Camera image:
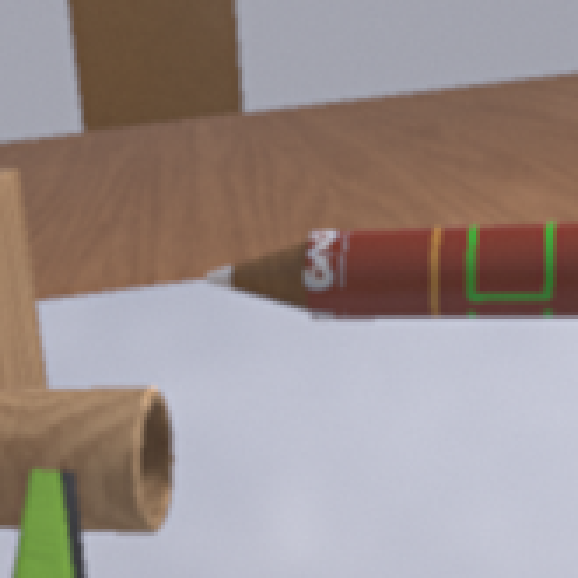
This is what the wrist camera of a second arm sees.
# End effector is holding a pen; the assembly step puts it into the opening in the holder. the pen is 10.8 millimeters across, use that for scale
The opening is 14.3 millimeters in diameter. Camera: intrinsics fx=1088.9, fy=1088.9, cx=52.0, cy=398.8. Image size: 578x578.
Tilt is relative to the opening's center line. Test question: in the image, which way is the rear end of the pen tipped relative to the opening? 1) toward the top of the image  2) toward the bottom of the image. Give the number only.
2
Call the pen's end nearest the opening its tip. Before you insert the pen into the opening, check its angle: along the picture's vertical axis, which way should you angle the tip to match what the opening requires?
Down
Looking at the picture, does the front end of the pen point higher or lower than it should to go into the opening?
higher
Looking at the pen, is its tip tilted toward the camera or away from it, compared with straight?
away
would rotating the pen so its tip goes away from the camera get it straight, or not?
no
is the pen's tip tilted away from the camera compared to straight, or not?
yes
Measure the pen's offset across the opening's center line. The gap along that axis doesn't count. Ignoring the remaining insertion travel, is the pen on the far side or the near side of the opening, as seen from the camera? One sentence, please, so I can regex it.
It is on the far side.
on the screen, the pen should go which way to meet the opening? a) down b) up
a
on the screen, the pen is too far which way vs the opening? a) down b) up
b
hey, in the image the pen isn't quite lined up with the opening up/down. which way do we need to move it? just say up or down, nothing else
down
